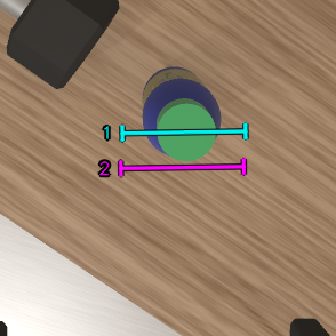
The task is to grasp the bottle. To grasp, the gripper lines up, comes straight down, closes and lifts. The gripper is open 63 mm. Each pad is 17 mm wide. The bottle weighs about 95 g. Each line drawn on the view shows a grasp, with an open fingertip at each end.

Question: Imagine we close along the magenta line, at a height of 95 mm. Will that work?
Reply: No
